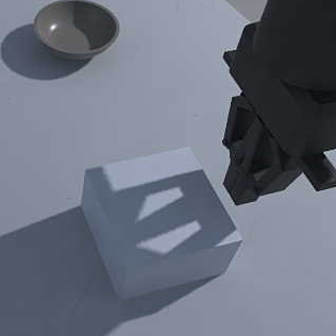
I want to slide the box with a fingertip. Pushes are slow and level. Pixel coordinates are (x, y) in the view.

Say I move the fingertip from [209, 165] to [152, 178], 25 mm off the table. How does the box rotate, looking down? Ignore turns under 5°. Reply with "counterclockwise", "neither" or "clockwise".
counterclockwise

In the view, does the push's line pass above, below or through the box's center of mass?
Above it

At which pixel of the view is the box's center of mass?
[155, 221]
